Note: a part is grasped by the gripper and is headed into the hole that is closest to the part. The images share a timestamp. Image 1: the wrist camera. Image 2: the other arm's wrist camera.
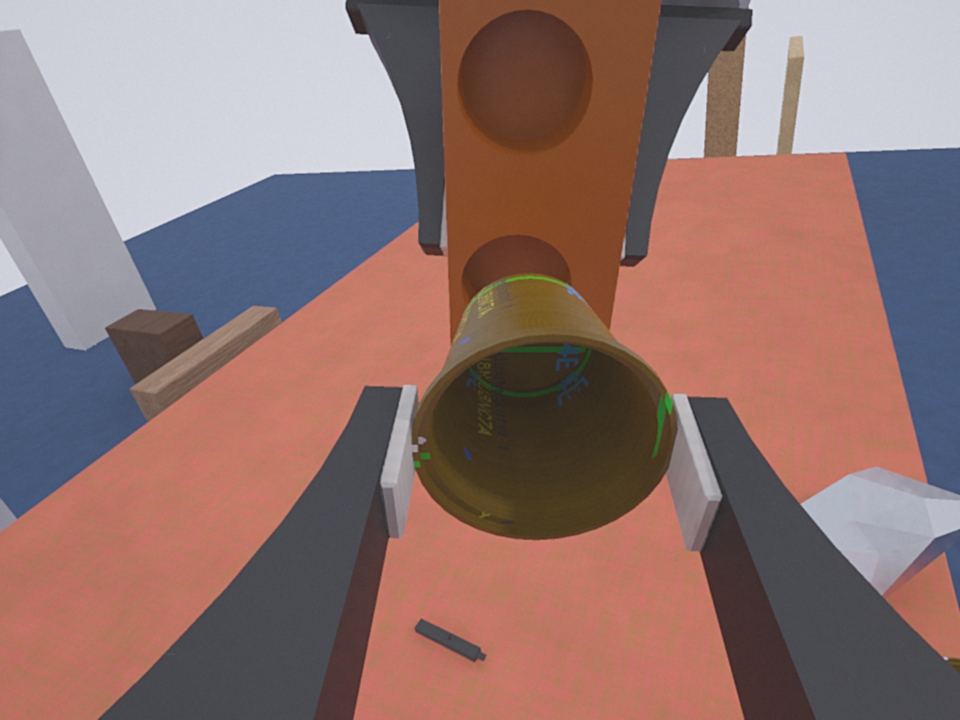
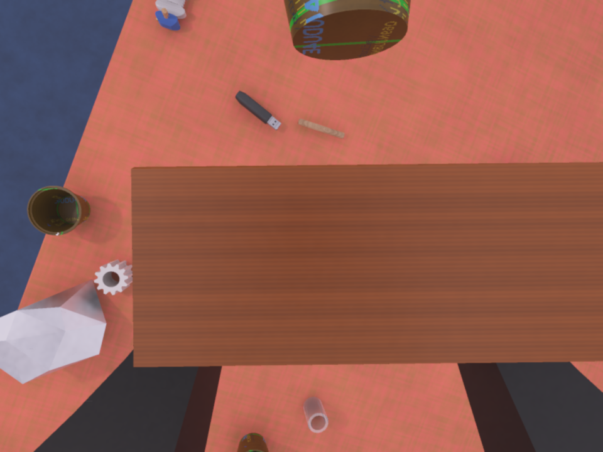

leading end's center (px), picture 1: x=525, y=335
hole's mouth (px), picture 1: x=516, y=286
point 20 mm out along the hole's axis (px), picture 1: x=516, y=324
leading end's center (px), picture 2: x=348, y=38
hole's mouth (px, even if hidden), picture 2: x=349, y=206
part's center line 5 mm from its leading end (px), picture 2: x=347, y=18
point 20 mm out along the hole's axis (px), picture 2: x=348, y=135
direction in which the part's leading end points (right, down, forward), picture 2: [0.06, 1.00, 0.07]
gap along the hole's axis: 41.9 mm
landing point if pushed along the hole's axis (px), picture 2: x=350, y=203
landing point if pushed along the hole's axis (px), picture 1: x=521, y=250
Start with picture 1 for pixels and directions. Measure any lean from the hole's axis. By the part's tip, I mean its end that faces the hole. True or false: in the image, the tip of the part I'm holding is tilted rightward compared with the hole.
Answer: False
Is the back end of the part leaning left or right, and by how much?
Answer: Right, 3.1°
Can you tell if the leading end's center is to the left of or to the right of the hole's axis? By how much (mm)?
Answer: 2.0 mm right
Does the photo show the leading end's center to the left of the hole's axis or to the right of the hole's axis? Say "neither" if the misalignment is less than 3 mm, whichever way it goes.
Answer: neither
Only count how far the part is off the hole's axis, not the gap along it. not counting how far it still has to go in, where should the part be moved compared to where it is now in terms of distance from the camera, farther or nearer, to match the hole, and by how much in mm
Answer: farther, 11.0 mm
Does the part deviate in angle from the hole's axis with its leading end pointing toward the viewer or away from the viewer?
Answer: away
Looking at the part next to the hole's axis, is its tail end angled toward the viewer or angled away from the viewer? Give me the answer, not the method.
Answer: toward
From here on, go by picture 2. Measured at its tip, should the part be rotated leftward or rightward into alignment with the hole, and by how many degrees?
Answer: Leftward, 2.3°
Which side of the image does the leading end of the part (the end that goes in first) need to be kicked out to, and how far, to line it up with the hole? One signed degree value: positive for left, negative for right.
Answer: 2.3°
